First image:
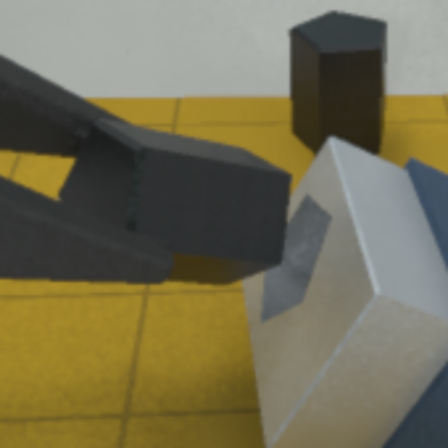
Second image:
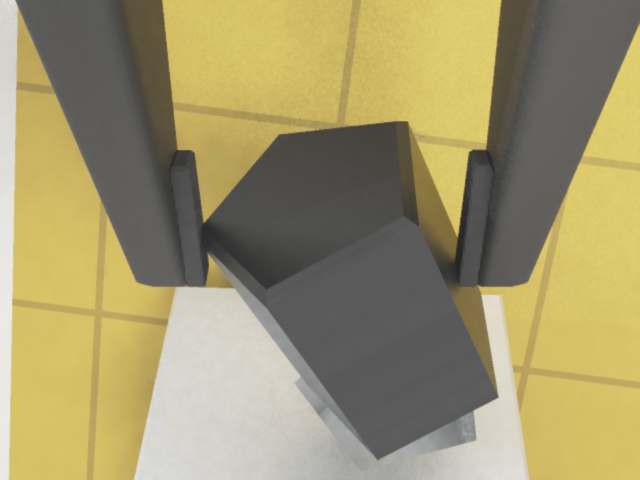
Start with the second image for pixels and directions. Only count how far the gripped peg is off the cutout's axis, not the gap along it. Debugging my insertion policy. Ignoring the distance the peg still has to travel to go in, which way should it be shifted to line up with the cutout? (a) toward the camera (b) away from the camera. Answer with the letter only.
b

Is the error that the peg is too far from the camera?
No

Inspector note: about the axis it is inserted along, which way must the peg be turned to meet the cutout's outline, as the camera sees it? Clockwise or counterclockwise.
clockwise

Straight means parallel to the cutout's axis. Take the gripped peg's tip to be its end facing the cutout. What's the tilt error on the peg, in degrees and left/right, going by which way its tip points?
22° right

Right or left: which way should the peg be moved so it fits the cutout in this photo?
left

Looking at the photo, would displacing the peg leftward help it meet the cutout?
Yes

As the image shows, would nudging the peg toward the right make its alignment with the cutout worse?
Yes
